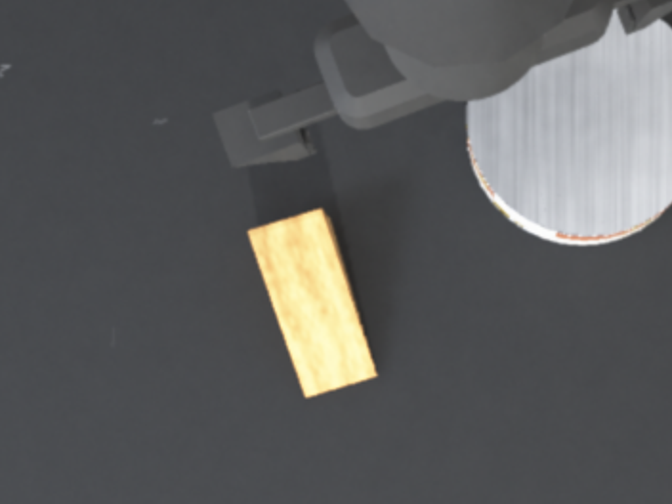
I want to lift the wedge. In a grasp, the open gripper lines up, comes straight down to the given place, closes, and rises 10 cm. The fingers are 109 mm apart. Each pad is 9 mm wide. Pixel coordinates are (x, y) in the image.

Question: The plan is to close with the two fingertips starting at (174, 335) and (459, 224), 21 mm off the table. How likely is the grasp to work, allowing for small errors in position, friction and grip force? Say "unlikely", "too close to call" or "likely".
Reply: too close to call
